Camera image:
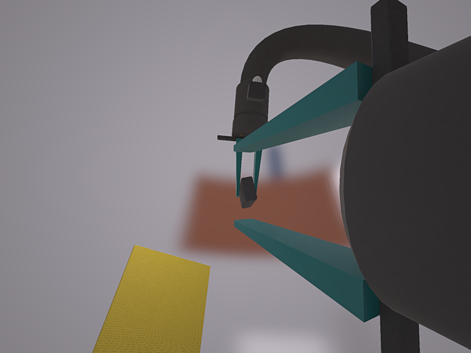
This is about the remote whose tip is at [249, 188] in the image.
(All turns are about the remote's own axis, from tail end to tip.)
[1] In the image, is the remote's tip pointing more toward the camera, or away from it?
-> toward
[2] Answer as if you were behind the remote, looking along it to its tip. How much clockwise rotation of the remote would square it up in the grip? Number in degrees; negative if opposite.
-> -16
